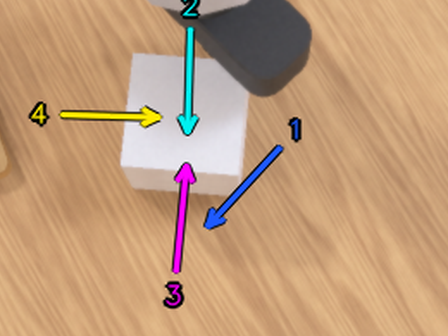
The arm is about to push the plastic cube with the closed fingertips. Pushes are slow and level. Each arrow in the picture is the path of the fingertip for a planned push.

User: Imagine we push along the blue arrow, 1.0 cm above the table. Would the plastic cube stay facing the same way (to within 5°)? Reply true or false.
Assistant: false
